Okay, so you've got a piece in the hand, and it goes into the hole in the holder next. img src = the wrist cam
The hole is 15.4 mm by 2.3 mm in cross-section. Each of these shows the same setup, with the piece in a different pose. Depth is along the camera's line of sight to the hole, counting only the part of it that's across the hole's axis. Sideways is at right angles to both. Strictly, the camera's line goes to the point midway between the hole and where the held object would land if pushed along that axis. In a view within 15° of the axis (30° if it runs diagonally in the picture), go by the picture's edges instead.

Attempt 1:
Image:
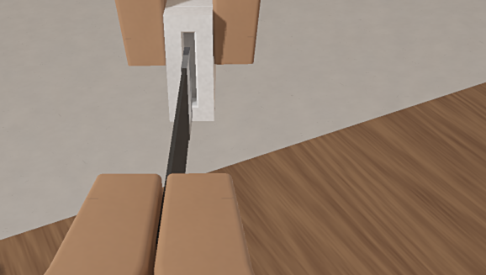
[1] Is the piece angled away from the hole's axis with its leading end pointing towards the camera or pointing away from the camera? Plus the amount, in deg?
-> 0°
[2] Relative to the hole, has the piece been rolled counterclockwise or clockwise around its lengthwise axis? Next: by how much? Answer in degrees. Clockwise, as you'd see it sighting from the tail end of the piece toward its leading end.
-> 0°
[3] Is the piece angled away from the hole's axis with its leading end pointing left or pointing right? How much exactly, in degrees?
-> 0°
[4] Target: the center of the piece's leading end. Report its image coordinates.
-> [188, 82]
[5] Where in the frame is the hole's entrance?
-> [189, 70]

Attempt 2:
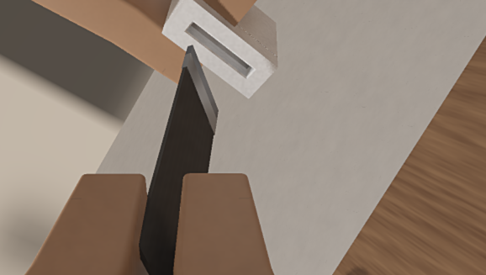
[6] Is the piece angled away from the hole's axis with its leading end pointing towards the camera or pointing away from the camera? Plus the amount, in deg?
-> Away, 2°
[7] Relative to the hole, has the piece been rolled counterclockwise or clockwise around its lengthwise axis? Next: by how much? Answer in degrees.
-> Clockwise, 32°
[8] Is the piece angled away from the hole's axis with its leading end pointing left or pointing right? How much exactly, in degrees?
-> Right, 1°
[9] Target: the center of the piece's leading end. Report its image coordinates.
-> [203, 79]
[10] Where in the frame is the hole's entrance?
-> [220, 50]

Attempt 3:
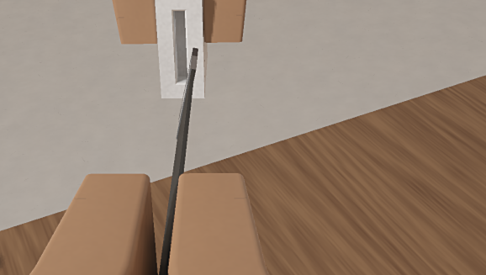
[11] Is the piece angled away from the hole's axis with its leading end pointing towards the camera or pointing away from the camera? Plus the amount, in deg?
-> 0°
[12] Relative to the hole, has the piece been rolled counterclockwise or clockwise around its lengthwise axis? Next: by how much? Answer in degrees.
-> Clockwise, 13°
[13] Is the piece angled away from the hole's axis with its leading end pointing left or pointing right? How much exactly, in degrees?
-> 0°
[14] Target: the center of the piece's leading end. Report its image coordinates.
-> [188, 82]
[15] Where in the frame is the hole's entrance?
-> [180, 48]

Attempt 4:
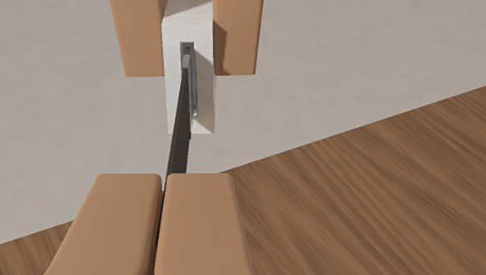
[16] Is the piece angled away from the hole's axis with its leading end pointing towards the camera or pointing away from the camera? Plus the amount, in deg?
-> 0°
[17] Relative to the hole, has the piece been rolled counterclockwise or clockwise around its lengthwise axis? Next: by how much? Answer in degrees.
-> 0°
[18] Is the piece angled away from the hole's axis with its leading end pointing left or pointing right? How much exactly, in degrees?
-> 0°
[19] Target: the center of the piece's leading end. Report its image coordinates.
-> [189, 82]
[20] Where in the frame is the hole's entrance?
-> [189, 82]

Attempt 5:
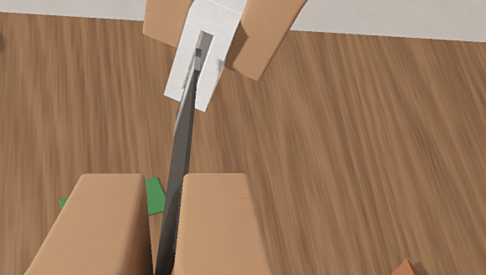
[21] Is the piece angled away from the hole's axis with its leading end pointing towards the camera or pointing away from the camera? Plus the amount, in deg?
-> Away, 19°
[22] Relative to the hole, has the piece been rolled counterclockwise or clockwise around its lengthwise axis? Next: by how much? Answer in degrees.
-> Counterclockwise, 2°
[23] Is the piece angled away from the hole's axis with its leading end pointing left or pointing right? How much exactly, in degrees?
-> Left, 8°
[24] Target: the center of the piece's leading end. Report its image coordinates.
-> [188, 82]
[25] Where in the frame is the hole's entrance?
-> [197, 64]

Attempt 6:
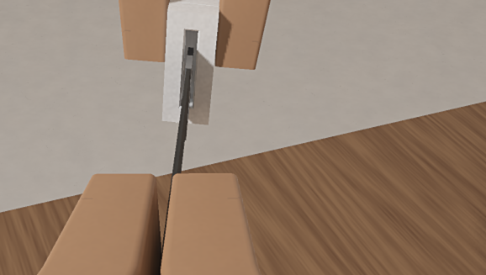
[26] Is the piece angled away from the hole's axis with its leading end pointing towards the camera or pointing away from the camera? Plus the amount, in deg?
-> 0°
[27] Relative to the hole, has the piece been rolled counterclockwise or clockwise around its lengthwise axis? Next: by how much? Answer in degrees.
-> 0°
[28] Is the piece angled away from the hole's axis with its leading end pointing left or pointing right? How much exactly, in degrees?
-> 0°
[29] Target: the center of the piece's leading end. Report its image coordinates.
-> [188, 82]
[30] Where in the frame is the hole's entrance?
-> [189, 70]
